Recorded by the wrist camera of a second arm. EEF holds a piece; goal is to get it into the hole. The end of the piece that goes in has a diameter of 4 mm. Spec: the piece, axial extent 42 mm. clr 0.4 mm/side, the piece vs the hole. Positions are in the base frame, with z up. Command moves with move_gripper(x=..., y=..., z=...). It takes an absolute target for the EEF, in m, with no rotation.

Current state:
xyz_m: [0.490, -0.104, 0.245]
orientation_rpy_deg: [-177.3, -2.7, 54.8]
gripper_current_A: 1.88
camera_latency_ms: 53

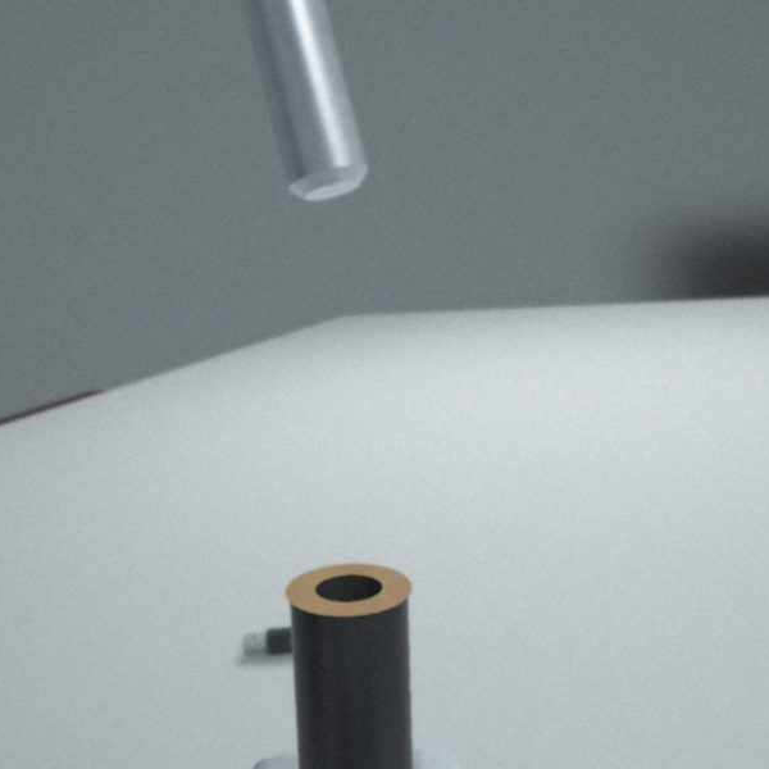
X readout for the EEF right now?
0.490
